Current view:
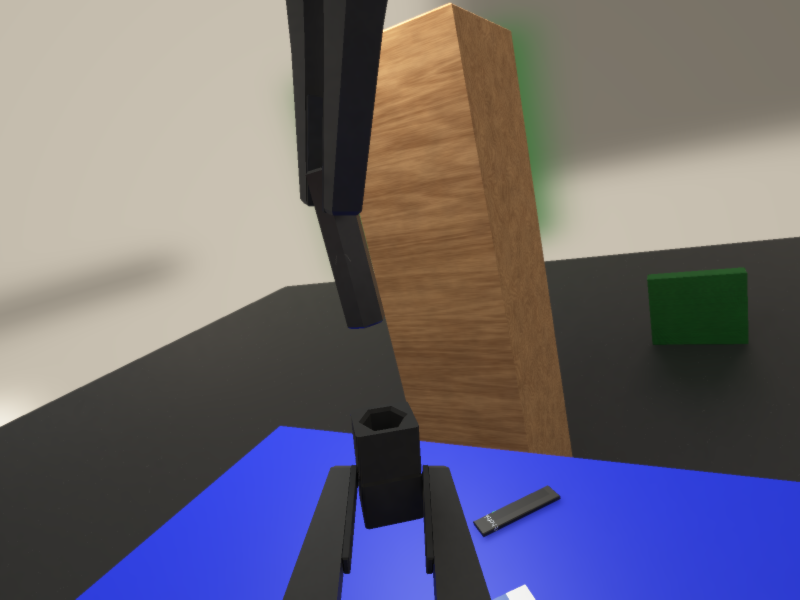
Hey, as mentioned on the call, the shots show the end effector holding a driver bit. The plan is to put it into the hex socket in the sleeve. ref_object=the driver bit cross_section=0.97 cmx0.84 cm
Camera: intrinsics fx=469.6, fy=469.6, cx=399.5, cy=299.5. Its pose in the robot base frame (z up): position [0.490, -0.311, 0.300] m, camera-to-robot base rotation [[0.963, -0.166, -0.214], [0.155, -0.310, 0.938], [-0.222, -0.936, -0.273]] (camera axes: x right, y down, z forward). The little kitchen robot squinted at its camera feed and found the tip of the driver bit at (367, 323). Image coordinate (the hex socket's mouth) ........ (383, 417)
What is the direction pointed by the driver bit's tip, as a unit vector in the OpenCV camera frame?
[0.23, 0.95, 0.23]
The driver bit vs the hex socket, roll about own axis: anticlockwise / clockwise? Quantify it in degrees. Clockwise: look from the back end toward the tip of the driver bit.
15° anticlockwise
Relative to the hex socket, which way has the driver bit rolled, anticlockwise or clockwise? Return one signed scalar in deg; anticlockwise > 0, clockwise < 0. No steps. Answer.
15
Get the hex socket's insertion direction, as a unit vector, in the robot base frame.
[-0.15, -0.03, -0.99]
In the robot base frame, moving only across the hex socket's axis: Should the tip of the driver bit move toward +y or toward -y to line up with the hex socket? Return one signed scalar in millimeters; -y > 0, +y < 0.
0
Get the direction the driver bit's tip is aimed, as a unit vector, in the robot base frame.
[0.02, -0.04, -1.00]
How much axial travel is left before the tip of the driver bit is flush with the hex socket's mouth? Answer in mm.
25 mm
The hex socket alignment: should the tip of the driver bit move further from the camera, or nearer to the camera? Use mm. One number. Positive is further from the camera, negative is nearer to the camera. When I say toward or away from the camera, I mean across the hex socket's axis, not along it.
0
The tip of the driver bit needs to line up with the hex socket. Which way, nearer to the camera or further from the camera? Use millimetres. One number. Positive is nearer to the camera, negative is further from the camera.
0
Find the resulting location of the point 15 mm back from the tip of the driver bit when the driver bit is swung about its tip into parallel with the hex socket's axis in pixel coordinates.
(361, 260)
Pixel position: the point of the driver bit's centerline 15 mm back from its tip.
(350, 261)
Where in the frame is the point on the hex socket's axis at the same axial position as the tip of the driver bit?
(375, 322)
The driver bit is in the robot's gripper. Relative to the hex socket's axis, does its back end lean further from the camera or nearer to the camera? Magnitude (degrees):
3° further
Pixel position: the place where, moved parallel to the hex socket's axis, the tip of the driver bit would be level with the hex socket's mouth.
(375, 418)
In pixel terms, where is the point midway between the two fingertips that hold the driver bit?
(328, 209)
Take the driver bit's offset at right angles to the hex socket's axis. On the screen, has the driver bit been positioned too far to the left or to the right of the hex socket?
It has been positioned too far to the left.
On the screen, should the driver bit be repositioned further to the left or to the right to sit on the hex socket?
It should be repositioned further to the right.
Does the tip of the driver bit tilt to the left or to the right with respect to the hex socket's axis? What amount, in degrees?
9° right
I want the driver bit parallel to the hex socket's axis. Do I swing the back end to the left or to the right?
right
